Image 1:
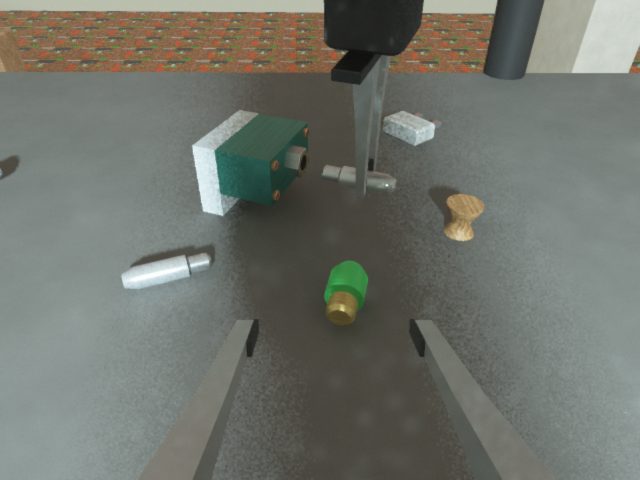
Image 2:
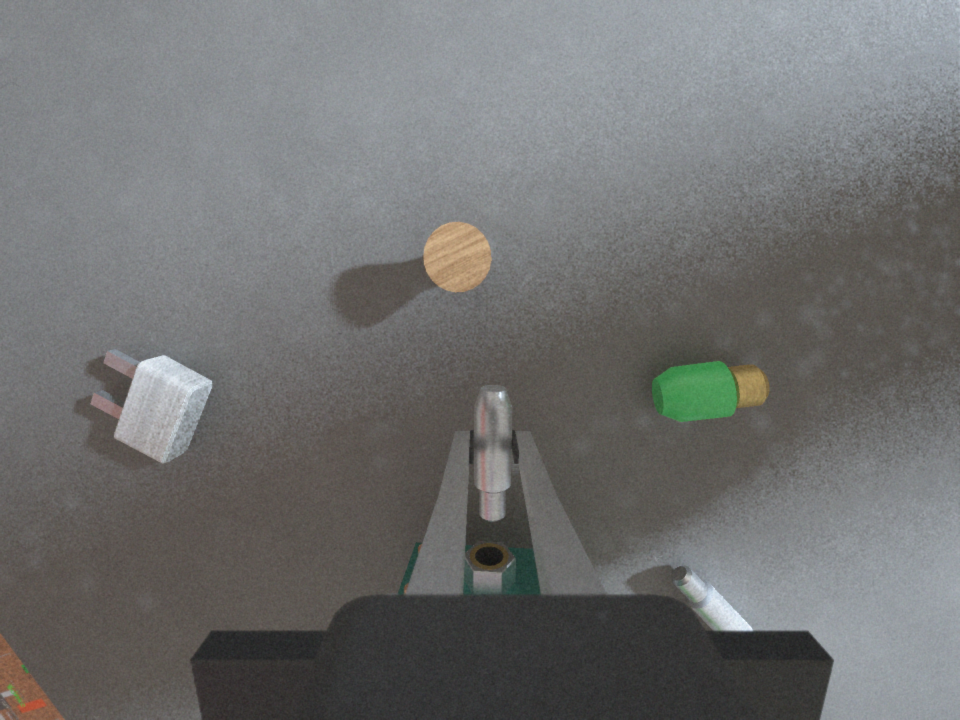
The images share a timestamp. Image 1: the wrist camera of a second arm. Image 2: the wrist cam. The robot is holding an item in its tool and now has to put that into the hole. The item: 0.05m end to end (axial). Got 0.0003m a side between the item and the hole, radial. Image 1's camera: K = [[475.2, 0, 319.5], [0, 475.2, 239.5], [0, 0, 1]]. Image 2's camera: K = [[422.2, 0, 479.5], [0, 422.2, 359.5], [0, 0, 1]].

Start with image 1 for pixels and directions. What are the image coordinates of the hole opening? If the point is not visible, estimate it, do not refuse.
(303, 162)

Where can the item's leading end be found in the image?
(323, 171)

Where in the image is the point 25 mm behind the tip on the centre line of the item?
(358, 179)

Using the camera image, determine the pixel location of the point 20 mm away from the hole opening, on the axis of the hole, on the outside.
(331, 168)

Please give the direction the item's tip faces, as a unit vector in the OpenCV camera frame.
[-0.93, -0.23, 0.28]

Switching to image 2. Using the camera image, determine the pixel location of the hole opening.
(489, 555)

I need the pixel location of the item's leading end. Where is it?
(492, 516)

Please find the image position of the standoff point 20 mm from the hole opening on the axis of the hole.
(489, 508)

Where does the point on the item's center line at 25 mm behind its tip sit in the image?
(492, 455)

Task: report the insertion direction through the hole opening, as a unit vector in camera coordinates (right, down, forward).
[0.00, 0.97, 0.23]

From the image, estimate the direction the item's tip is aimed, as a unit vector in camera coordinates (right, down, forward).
[0.00, 0.97, 0.23]

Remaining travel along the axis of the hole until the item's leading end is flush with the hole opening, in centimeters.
1.46 cm

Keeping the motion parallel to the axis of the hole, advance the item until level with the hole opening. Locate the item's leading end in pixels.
(492, 549)

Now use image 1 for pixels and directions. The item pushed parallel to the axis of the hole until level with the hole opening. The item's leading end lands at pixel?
(303, 168)

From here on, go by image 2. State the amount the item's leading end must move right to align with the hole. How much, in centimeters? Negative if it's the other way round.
-0.11

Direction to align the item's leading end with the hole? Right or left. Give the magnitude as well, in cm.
0.11 cm left

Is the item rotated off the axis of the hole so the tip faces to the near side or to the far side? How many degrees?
0 deg

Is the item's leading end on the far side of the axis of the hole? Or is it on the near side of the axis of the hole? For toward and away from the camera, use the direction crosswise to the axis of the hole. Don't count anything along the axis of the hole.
far side

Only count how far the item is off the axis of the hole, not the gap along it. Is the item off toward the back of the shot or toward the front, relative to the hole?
Toward the back
